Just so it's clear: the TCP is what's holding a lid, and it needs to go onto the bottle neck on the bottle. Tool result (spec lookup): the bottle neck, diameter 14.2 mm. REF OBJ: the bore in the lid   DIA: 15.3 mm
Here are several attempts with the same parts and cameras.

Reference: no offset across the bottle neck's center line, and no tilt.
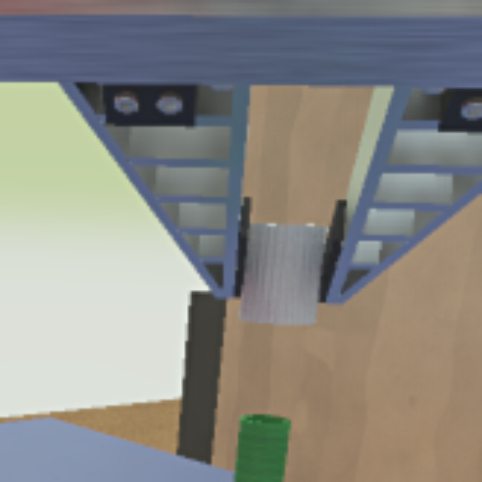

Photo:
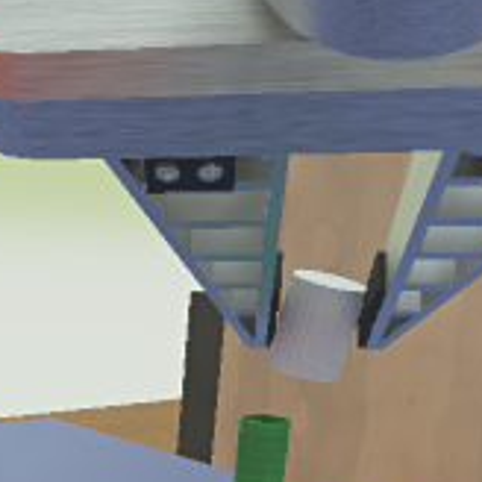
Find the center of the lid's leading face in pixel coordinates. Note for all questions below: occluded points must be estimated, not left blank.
(302, 369)
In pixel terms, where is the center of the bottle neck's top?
(265, 418)

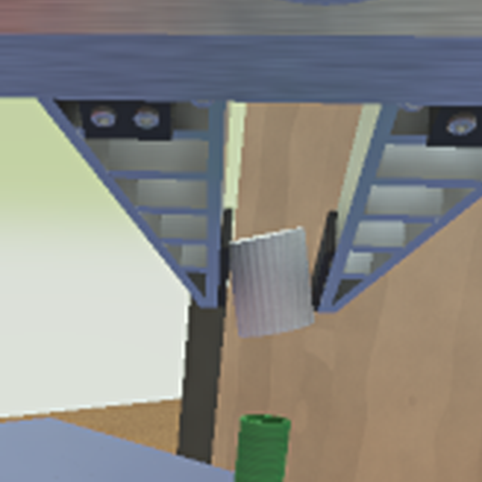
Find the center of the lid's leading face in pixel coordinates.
(276, 329)
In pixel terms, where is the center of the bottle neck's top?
(265, 418)

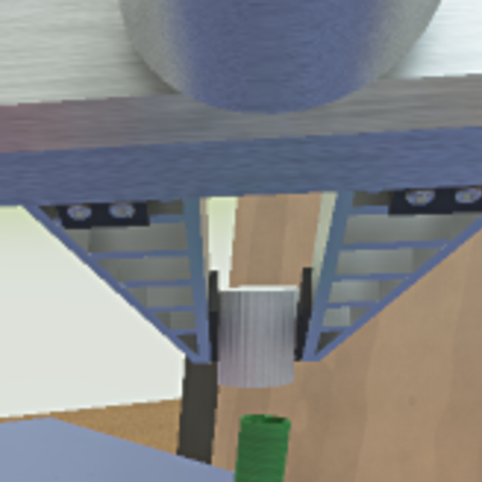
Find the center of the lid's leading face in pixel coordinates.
(255, 381)
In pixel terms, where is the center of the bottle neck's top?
(265, 418)

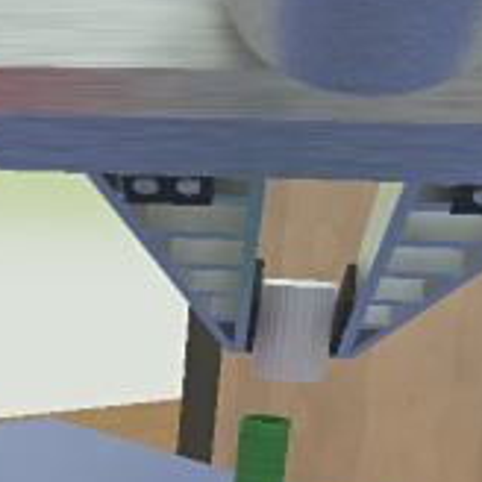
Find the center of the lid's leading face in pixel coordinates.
(287, 375)
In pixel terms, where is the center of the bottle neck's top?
(265, 418)

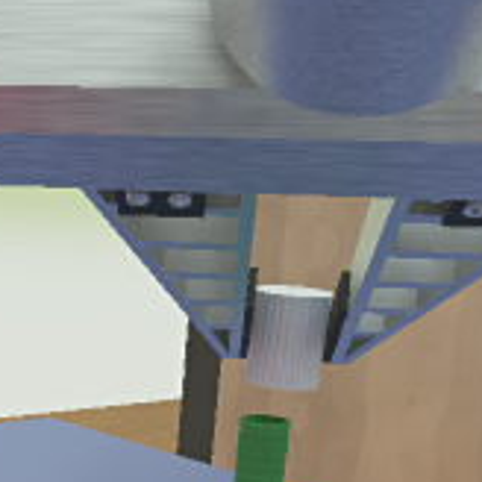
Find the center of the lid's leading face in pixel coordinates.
(280, 381)
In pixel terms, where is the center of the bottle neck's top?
(265, 418)
